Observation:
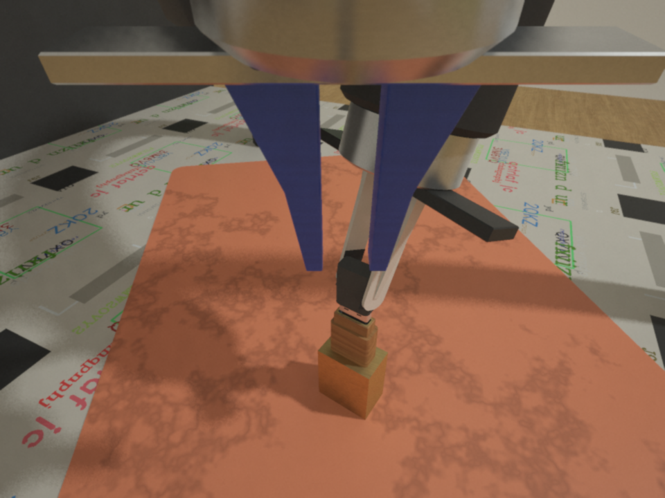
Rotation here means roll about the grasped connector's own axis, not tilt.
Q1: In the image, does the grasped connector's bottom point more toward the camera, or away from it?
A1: away
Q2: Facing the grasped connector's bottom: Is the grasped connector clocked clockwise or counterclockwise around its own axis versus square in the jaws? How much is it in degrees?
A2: clockwise, 24°
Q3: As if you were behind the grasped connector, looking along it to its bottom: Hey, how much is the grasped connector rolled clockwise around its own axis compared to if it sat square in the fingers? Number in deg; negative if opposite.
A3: -24
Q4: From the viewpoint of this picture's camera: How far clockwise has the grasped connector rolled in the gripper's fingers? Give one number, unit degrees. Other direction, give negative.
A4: -24
